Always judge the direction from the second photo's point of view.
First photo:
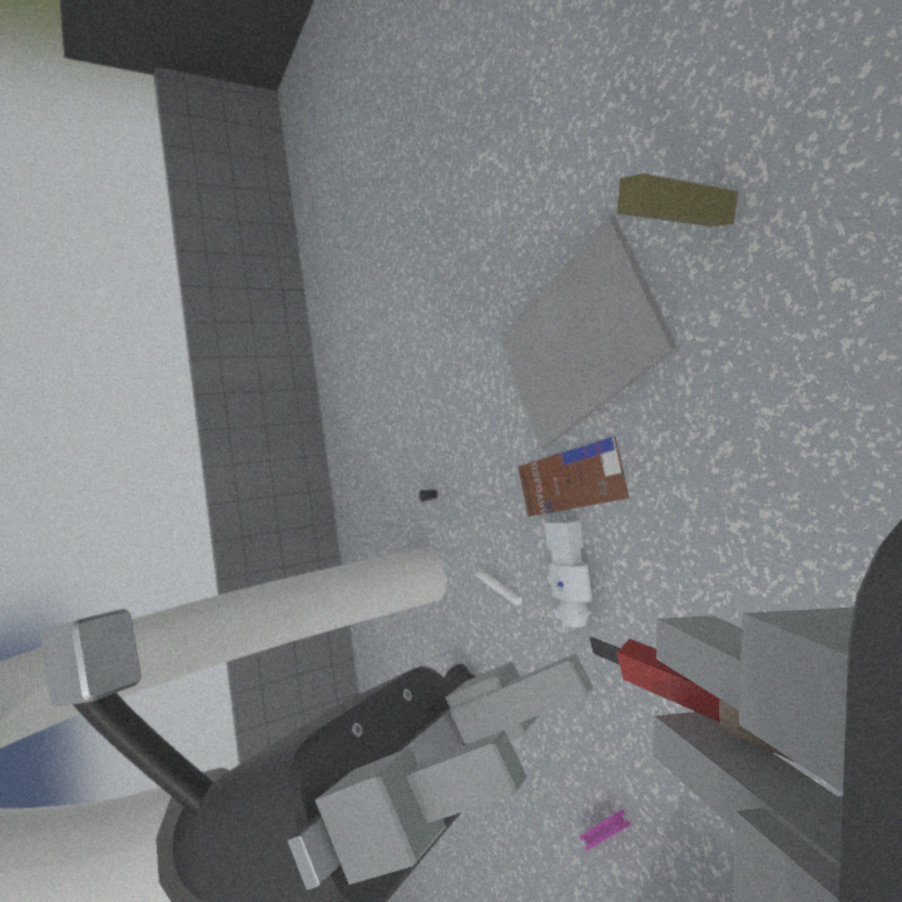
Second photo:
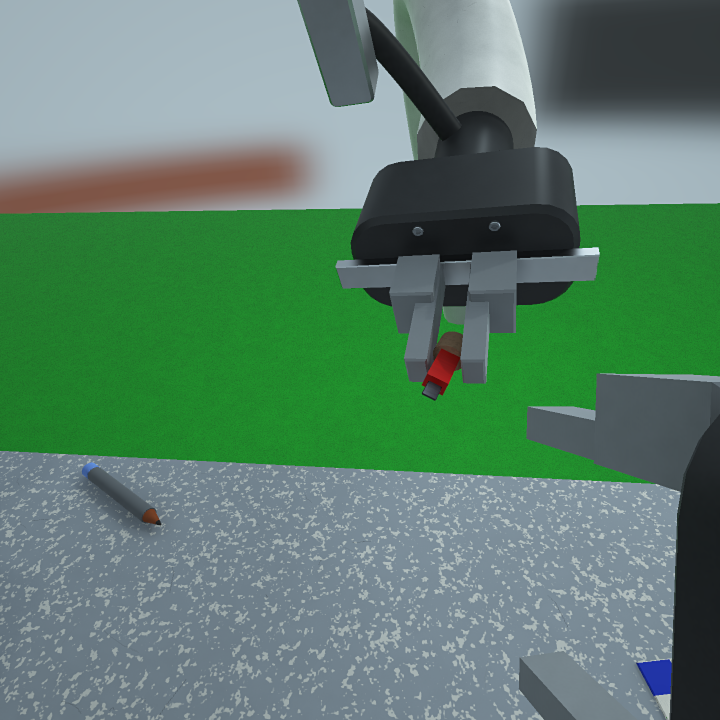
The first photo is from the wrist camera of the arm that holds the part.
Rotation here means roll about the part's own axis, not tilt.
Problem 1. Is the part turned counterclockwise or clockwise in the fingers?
clockwise

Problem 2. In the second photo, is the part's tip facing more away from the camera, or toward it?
toward

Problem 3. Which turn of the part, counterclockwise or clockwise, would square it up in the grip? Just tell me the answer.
counterclockwise
